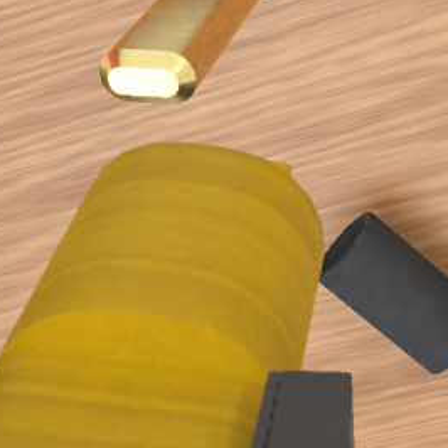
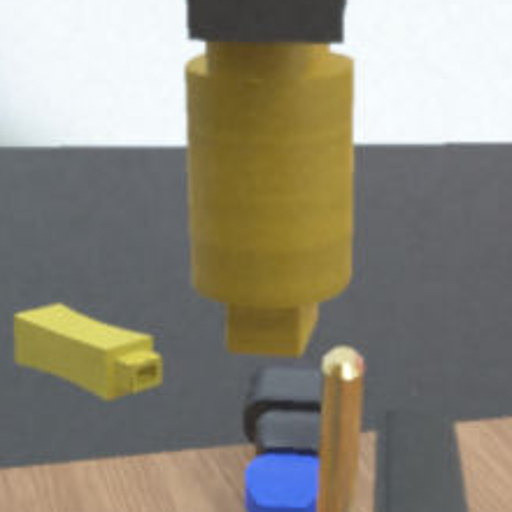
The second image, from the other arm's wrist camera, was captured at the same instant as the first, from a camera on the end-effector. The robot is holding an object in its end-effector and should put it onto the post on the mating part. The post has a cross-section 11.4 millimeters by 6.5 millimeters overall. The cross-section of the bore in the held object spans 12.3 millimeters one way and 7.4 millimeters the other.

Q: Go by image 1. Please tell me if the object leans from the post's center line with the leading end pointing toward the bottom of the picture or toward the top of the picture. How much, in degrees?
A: up, 2°

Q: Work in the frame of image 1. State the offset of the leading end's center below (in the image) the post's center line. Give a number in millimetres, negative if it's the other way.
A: 10.7

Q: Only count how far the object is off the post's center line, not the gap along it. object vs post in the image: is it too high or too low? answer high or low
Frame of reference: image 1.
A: low

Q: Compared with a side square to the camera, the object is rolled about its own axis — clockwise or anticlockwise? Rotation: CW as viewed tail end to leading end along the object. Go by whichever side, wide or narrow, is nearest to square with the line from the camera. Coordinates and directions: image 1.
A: anticlockwise

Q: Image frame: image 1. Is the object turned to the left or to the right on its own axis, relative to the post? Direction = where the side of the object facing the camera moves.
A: right

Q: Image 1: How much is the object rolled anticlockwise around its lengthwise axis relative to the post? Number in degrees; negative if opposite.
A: -7

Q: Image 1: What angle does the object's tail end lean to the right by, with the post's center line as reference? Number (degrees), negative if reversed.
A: 4

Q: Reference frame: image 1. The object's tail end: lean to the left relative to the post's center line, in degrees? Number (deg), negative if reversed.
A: -4
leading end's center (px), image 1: (219, 195)
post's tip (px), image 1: (143, 82)
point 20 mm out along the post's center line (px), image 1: (82, 158)
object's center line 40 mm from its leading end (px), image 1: (139, 419)
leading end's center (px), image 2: (273, 334)
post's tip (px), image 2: (343, 355)
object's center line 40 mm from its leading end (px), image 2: (271, 62)
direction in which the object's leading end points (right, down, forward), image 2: [-0.02, 0.92, 0.39]
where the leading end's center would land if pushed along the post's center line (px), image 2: (272, 373)
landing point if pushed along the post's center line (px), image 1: (232, 170)
